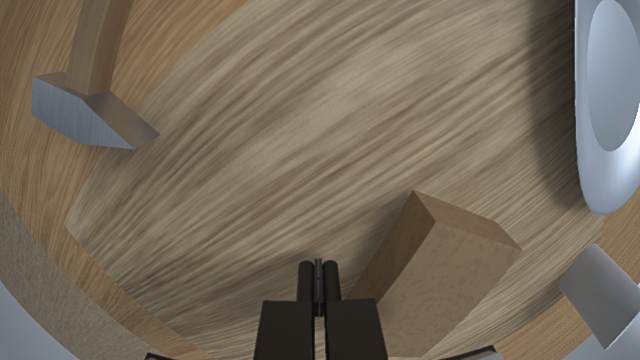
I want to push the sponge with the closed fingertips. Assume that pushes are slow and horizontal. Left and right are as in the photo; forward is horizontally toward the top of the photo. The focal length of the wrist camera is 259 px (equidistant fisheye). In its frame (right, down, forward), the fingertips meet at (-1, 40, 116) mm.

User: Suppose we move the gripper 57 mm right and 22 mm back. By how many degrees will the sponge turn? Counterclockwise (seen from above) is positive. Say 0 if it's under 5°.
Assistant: 0
